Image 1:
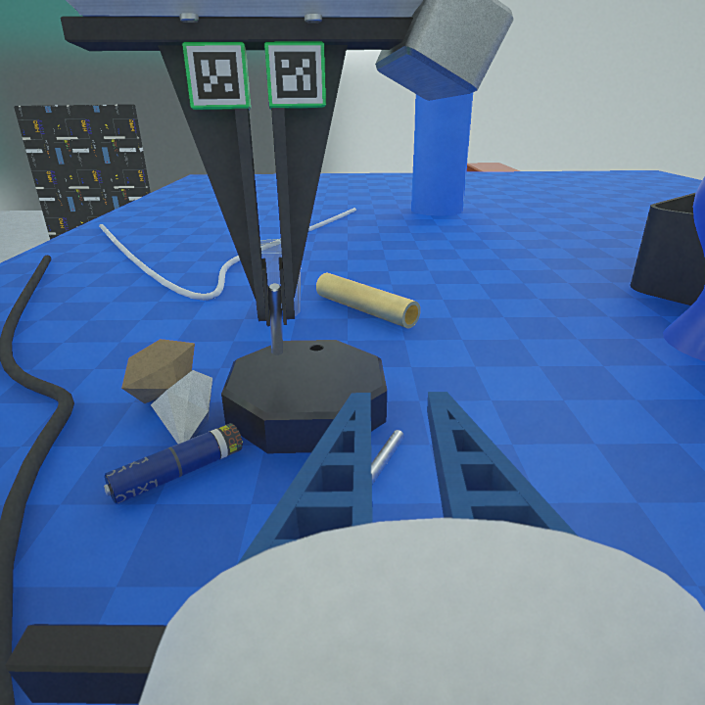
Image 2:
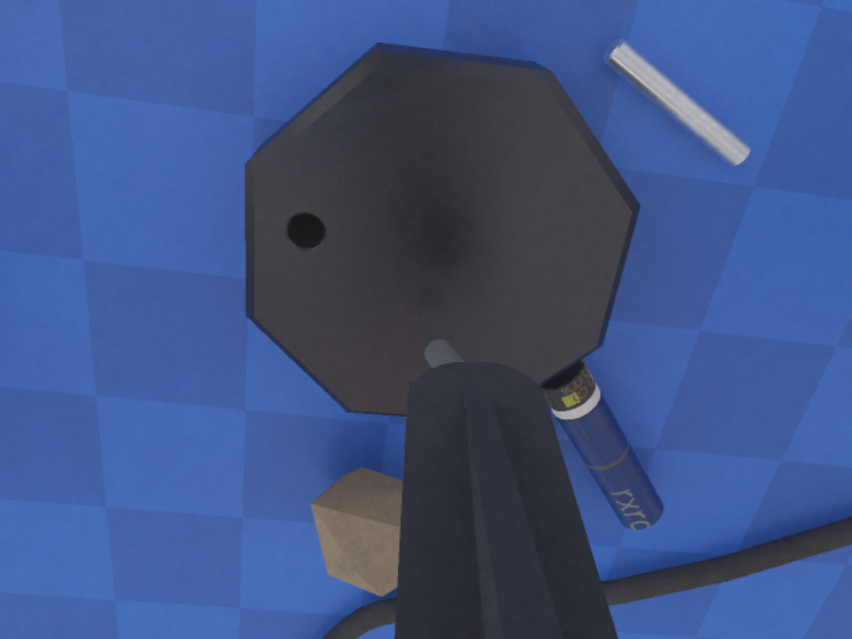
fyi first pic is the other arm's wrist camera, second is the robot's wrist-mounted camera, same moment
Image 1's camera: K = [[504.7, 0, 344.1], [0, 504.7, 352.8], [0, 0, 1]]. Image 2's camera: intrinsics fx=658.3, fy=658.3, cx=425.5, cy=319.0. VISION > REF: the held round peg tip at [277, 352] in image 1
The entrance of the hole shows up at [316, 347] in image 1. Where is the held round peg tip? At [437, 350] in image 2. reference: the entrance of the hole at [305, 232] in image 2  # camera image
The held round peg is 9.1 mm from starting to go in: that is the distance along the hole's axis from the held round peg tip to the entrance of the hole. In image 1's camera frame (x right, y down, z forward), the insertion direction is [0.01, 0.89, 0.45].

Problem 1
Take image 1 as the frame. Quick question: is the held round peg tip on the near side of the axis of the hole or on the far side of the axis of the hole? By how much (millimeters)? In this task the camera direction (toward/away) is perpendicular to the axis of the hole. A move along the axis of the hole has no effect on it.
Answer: Near side, 21 mm

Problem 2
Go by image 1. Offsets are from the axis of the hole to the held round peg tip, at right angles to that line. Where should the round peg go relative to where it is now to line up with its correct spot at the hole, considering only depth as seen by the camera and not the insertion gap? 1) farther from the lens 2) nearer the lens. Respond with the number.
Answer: 1

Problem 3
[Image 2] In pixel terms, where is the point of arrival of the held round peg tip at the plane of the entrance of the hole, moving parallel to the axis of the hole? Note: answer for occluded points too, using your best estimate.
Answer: [434, 324]

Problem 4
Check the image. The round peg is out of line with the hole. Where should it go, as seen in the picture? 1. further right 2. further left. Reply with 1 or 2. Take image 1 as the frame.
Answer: 1

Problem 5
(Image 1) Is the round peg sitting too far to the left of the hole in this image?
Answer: Yes

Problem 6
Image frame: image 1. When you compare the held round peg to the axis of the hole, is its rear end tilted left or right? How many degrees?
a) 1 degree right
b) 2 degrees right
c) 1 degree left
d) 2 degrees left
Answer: b

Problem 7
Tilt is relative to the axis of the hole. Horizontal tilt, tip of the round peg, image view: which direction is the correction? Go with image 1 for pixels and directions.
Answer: Right

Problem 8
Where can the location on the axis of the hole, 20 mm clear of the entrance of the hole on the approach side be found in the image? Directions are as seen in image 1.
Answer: [314, 305]

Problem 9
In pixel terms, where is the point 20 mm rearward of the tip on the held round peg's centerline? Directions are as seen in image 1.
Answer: [275, 311]

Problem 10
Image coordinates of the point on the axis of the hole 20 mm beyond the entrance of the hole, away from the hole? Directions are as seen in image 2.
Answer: [287, 283]

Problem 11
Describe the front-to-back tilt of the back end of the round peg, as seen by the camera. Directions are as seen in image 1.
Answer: Leaning toward the camera

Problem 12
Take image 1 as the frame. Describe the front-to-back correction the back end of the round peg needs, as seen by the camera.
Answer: Leaning away from the camera

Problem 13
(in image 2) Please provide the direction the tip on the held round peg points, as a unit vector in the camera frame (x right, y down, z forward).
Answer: [-0.31, -0.40, 0.86]

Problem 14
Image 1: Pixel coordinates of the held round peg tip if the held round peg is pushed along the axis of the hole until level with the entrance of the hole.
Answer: [279, 372]

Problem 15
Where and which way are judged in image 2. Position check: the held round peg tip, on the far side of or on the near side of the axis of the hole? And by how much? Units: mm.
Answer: Far side, 15 mm

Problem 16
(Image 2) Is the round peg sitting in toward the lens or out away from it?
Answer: out
